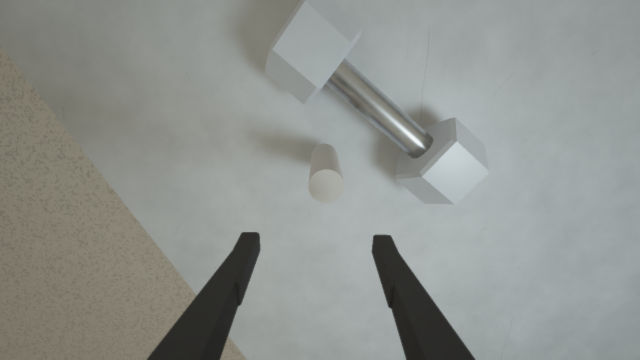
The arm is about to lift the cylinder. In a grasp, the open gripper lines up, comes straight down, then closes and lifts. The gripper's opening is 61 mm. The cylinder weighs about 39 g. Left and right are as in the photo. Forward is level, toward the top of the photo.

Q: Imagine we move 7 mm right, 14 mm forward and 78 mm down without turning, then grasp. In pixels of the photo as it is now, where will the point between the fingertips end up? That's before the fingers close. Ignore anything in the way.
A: (325, 173)

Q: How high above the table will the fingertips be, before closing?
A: 58 mm

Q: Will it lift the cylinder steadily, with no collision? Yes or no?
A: Yes

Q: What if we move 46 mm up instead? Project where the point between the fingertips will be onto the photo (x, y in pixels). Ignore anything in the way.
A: (314, 310)

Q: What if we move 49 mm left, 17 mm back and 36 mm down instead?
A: (247, 234)

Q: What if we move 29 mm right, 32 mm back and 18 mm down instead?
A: (360, 269)

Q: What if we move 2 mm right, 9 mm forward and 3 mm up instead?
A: (319, 231)
